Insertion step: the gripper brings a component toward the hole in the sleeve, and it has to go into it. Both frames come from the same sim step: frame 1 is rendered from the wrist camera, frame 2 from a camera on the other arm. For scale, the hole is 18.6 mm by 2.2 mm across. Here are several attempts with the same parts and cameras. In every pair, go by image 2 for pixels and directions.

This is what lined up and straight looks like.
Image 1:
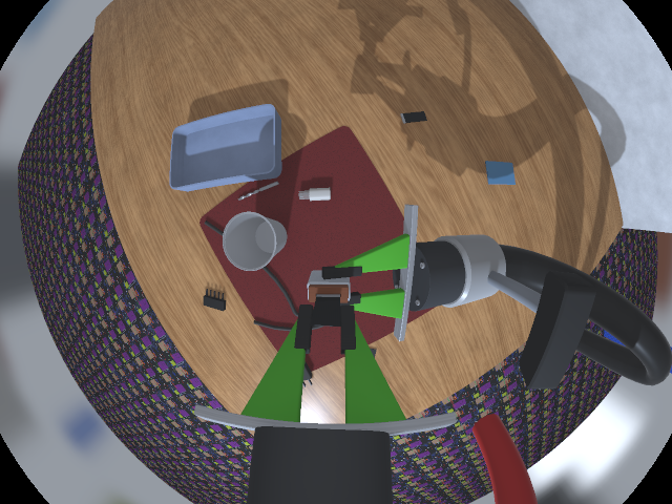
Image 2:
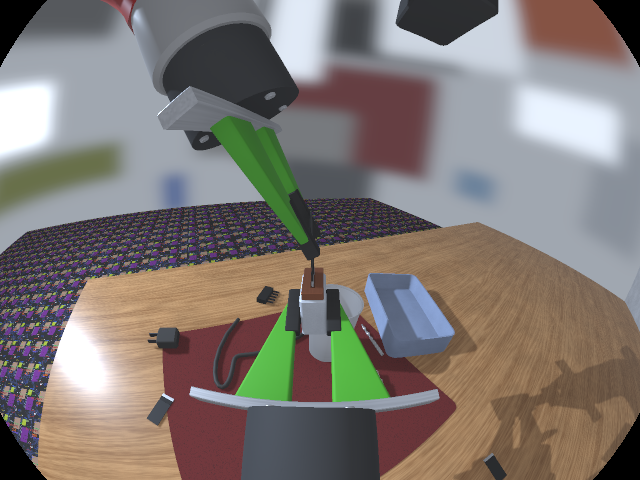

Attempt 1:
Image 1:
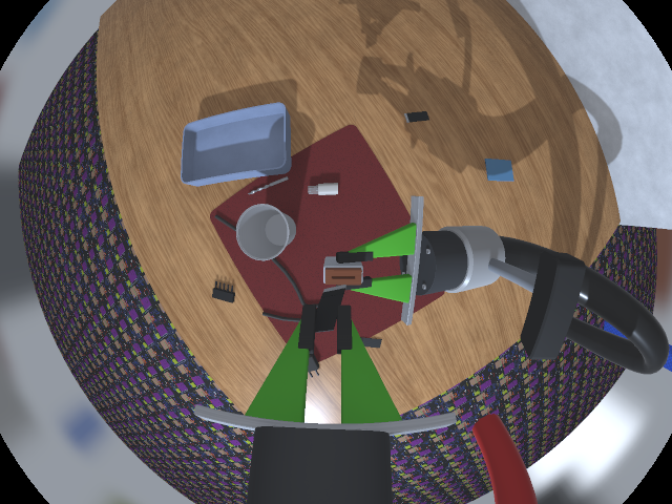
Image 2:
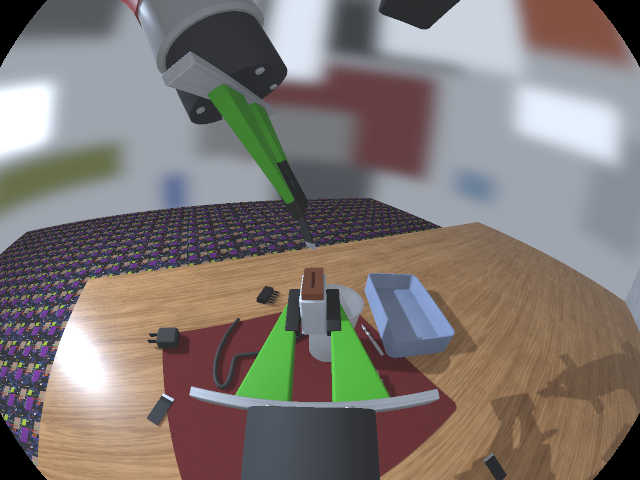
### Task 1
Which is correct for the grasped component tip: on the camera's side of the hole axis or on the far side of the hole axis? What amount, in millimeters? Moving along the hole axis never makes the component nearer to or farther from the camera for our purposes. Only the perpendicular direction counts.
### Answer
far side, 6.3 mm

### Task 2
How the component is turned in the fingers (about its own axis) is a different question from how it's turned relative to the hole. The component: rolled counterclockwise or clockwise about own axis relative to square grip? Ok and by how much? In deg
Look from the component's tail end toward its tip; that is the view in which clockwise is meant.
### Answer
counterclockwise, 24°

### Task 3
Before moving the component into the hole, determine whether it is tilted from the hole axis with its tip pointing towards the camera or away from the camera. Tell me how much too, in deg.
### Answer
towards, 13°
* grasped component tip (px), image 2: (311, 248)
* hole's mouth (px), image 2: (313, 279)
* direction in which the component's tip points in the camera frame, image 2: [0.31, 0.93, 0.18]
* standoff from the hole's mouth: 18.6 mm
